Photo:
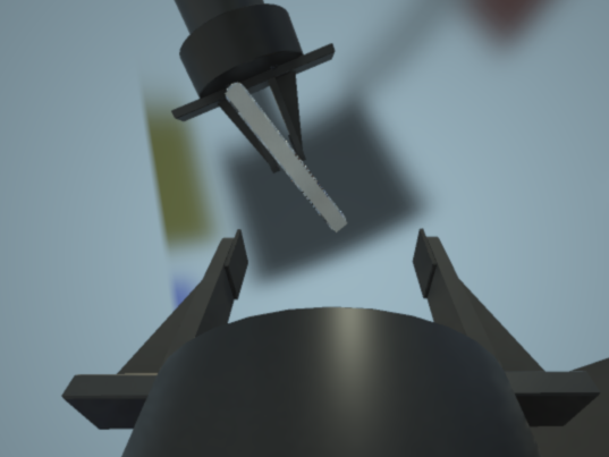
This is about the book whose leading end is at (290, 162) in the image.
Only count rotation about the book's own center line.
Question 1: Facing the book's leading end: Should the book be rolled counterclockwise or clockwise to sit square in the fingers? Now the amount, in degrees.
clockwise, 16 degrees
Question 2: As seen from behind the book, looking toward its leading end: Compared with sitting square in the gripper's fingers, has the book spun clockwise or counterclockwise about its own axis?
clockwise
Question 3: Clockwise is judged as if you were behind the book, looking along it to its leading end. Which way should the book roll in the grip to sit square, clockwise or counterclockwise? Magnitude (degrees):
counterclockwise, 16 degrees
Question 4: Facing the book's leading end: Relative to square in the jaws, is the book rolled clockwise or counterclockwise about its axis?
counterclockwise
